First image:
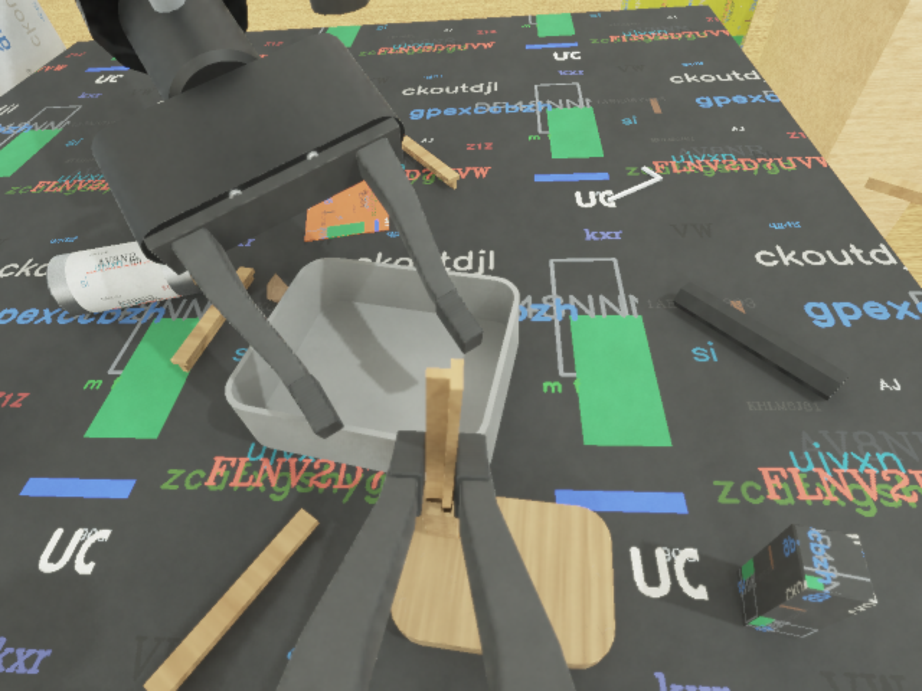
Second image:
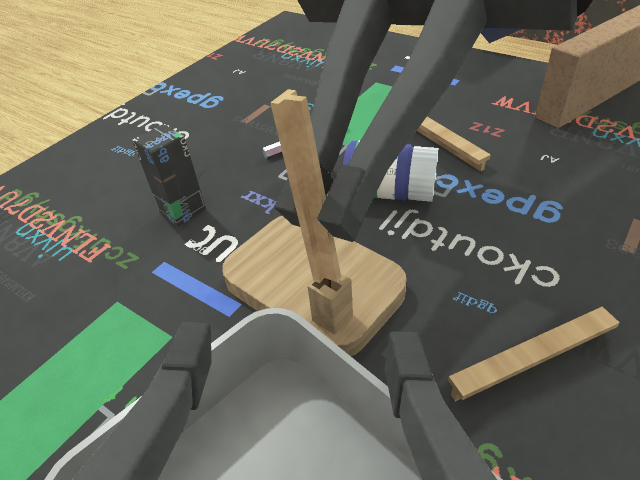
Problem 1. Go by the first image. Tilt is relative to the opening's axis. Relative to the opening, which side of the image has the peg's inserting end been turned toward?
Left

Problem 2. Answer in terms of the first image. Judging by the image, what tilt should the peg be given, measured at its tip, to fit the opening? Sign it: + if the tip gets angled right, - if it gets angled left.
6°

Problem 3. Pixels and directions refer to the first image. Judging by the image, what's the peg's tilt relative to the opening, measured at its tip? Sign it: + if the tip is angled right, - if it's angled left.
-6°

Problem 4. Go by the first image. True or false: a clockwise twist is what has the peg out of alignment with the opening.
False

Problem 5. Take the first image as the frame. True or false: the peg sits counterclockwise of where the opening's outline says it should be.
True.

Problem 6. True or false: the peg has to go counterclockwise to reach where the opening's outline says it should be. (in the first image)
False.

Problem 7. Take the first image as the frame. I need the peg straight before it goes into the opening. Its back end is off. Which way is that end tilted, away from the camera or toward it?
Toward the camera.

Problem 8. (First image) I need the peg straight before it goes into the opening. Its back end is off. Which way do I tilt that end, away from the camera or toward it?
Away from the camera.

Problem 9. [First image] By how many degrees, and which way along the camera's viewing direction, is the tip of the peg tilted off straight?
3° away from the camera
